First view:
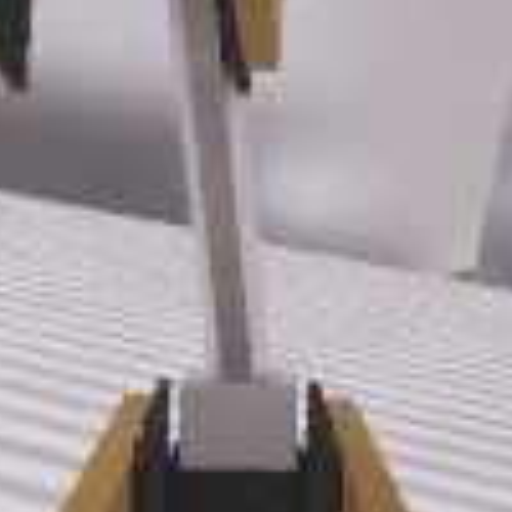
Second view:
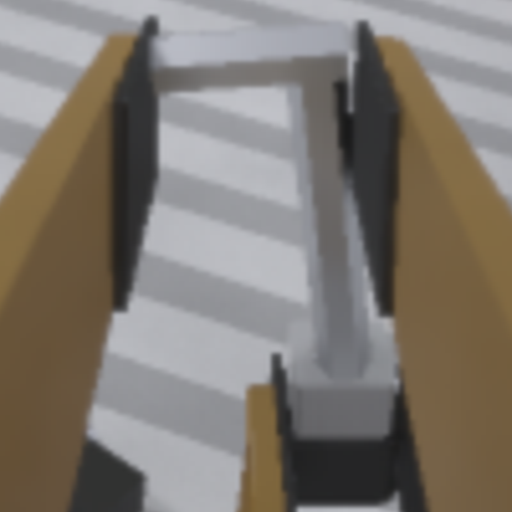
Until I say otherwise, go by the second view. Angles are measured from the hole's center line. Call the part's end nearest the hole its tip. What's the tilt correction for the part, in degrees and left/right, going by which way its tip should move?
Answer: 6° left

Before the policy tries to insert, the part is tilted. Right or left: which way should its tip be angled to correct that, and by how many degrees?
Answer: Left, 6 degrees

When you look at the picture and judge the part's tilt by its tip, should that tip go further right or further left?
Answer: The tip should go further left.

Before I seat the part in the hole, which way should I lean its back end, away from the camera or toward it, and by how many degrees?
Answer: Away from the camera, by 5 degrees.

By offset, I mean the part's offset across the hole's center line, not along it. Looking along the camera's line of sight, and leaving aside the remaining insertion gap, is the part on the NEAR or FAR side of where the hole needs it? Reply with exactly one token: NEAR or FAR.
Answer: NEAR
